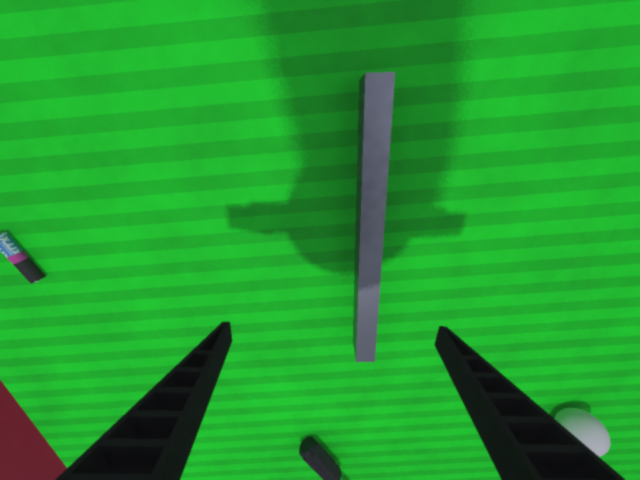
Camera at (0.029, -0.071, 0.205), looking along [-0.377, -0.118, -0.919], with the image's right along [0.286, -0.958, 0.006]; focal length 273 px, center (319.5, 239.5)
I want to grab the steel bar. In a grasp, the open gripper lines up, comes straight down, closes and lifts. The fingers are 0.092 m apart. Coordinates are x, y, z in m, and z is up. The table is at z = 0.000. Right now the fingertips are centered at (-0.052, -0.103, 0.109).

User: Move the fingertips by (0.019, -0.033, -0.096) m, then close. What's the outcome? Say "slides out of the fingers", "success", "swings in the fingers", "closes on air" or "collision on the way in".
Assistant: success

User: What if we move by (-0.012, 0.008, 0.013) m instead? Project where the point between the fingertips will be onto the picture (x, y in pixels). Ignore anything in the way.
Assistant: (309, 374)

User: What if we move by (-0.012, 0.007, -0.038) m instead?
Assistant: (313, 300)
